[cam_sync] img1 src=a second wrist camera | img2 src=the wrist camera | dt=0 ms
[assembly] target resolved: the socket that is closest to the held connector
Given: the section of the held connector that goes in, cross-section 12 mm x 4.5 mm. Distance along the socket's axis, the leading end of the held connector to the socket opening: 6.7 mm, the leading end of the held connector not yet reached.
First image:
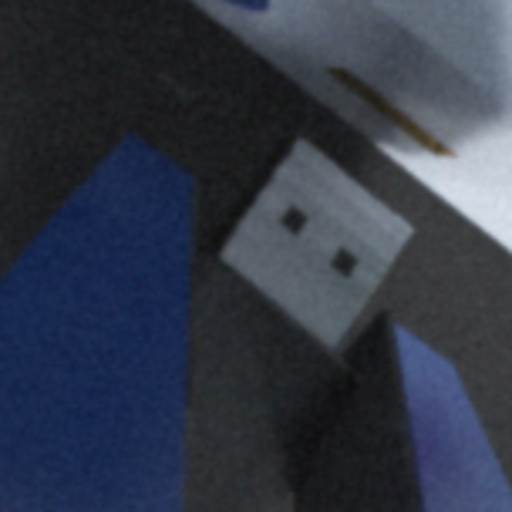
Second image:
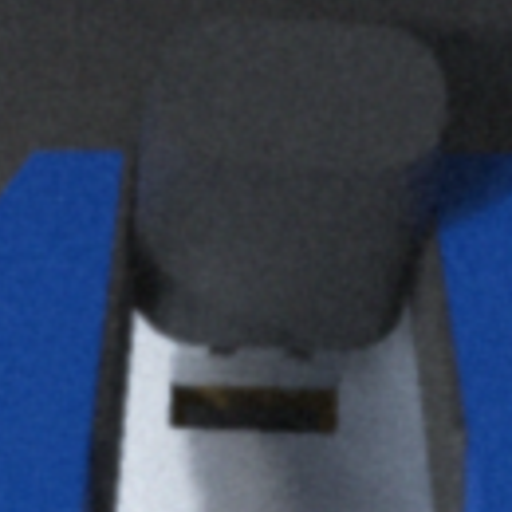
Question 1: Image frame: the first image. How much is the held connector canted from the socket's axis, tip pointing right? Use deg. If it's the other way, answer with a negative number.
2
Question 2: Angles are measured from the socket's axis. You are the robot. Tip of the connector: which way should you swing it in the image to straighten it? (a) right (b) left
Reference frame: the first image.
b
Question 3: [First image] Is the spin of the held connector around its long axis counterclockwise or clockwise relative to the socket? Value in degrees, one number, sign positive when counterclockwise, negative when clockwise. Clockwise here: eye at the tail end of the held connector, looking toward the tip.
1
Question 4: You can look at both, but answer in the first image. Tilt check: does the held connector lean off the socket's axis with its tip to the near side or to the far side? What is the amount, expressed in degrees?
3° to the far side
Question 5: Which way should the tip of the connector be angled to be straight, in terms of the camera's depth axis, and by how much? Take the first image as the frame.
Toward the camera, 3°
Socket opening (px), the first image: [391, 112]
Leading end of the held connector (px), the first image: [347, 182]
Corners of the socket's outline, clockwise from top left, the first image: [322, 68], [345, 67], [460, 157], [435, 156]
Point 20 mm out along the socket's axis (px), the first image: [256, 325]
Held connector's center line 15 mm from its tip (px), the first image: [241, 340]
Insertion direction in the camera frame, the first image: [0.55, -0.76, 0.34]
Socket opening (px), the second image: [253, 400]
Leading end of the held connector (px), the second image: [255, 356]
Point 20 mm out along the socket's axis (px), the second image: [262, 260]
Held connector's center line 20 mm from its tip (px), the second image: [278, 221]
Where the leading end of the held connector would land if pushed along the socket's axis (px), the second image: [252, 400]
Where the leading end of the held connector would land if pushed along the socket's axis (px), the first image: [391, 113]
